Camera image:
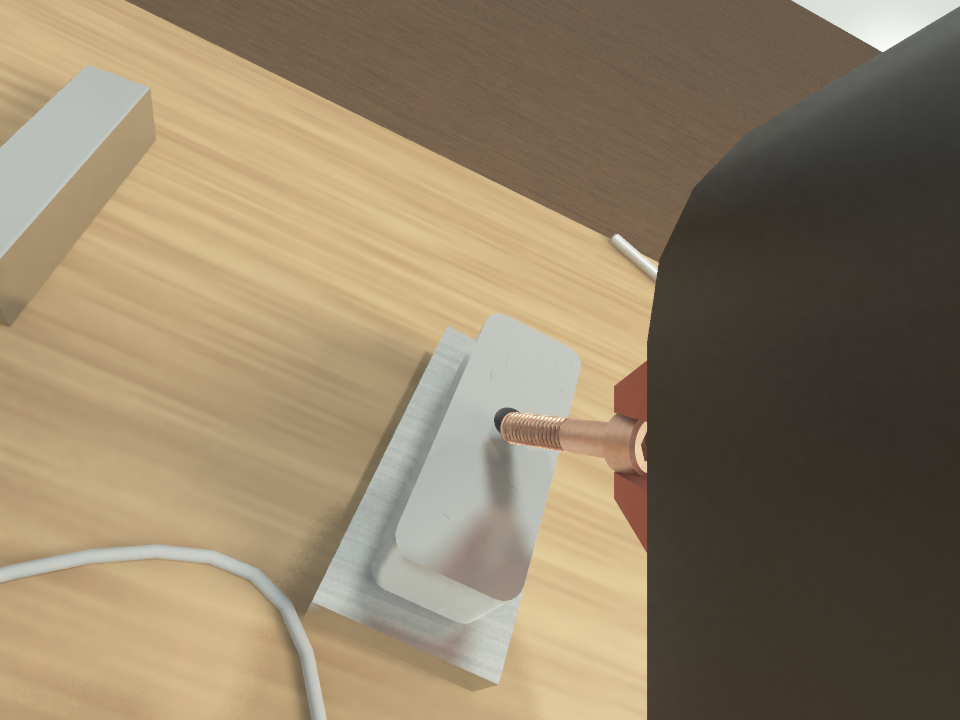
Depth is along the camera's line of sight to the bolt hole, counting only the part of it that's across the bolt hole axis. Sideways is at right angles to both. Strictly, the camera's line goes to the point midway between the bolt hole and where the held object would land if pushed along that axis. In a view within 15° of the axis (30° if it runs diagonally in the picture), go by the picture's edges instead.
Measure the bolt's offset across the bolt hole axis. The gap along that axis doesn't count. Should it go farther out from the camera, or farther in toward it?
Farther out from the camera, 4.5 mm.

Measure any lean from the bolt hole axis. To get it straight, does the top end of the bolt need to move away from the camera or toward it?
Away

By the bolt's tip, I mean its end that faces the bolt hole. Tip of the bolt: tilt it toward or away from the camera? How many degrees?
Toward, 9°

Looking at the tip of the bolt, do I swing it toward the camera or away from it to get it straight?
Toward

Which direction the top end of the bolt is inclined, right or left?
It is inclined to the right.

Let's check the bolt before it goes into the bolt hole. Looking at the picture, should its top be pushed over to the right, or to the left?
Left
